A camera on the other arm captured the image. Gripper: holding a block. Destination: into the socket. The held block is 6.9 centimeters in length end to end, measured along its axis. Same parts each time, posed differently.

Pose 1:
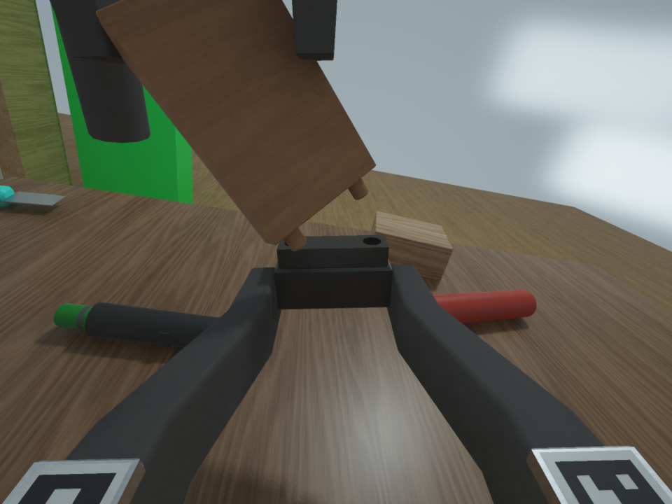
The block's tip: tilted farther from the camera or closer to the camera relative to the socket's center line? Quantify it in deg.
5° closer
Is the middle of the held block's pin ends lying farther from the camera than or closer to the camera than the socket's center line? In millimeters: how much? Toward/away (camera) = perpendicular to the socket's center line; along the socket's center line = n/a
4.2 mm closer
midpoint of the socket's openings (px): x=332, y=241
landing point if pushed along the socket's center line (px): x=333, y=247

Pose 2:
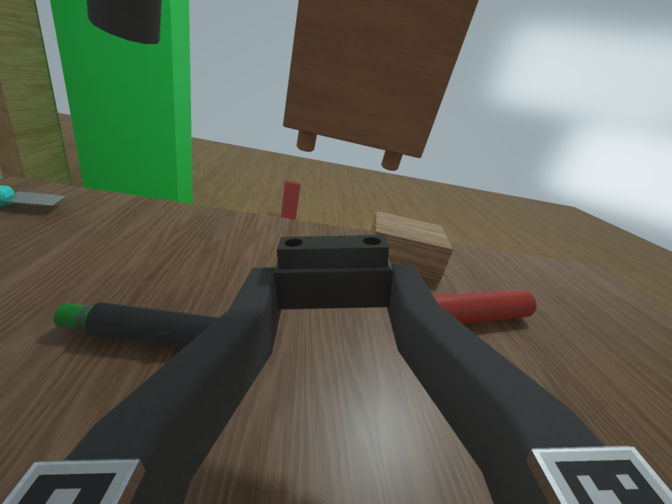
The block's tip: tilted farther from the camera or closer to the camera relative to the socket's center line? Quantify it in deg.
5° farther
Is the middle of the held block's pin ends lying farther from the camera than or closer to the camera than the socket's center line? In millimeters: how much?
2.7 mm farther
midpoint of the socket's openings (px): x=332, y=241
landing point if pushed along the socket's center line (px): x=347, y=238

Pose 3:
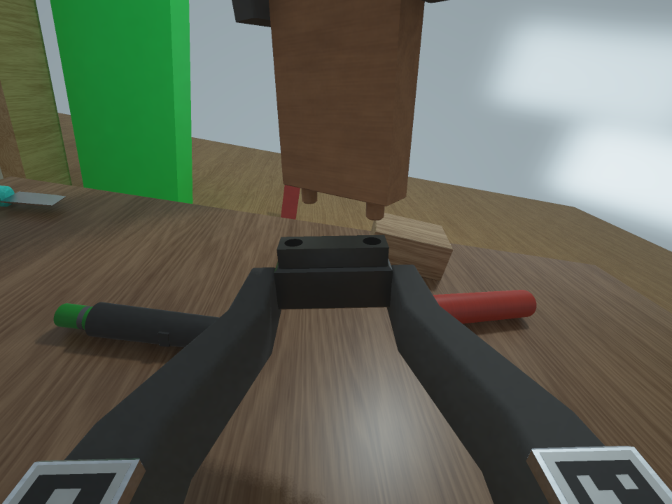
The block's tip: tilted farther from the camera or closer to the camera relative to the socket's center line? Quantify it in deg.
1° closer
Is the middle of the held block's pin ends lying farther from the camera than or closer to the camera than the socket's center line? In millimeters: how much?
0.0 mm
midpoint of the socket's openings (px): x=332, y=241
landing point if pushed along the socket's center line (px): x=340, y=241

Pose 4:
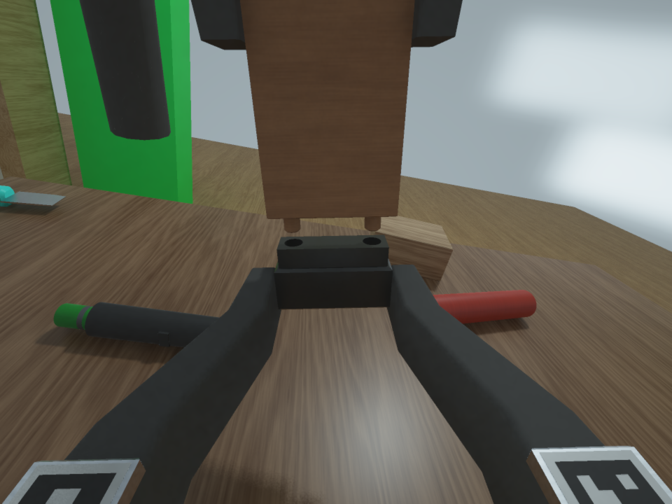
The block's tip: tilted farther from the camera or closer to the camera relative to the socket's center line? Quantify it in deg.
0°
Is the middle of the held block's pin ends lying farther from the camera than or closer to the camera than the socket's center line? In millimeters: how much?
0.0 mm
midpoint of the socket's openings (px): x=332, y=241
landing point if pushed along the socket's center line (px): x=332, y=241

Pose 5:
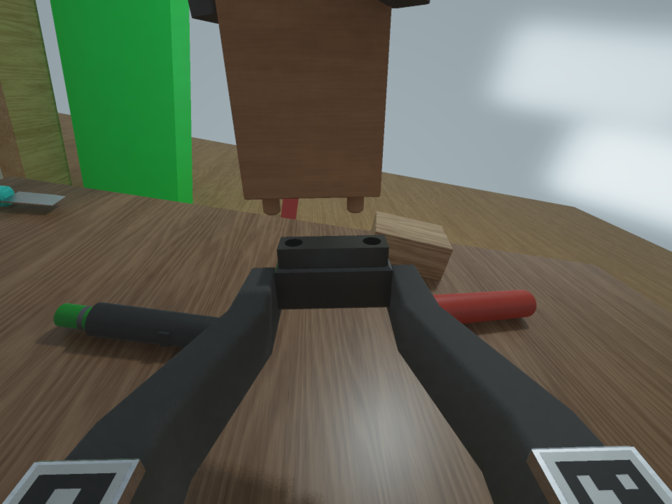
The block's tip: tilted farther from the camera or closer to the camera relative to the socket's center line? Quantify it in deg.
0°
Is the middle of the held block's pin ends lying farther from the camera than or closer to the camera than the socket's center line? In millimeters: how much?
0.6 mm closer
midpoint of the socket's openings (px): x=332, y=241
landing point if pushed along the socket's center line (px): x=315, y=243

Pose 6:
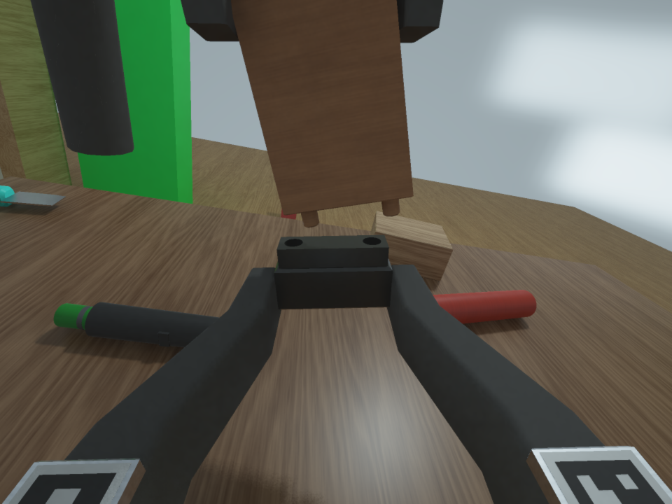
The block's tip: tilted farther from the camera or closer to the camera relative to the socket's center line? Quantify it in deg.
4° closer
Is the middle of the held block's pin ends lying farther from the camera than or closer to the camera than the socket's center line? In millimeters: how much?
0.2 mm farther
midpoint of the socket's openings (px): x=332, y=241
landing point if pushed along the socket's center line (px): x=350, y=241

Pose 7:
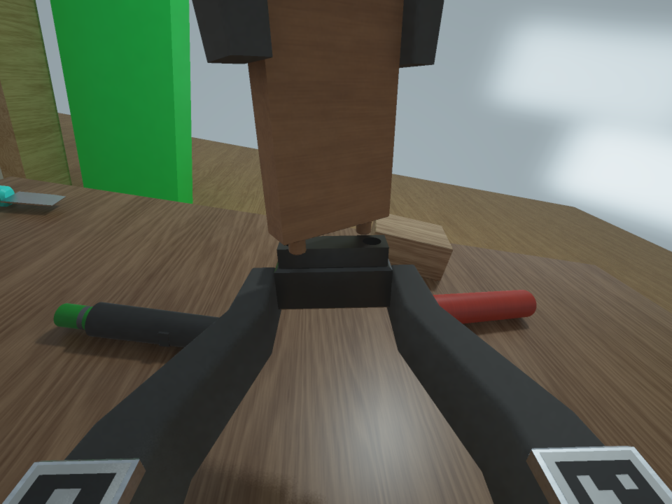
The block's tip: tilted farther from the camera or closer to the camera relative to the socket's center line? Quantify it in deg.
0°
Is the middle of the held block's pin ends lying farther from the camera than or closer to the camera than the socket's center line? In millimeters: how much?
0.2 mm closer
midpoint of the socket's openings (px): x=332, y=241
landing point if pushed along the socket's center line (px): x=332, y=242

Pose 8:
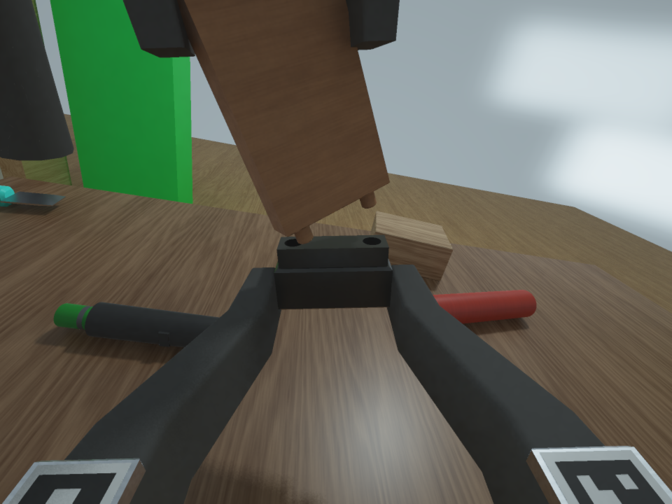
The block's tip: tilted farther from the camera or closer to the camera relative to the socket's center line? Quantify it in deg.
0°
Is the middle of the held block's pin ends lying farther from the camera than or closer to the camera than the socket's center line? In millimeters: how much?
2.5 mm farther
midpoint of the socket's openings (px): x=332, y=241
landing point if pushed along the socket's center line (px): x=339, y=238
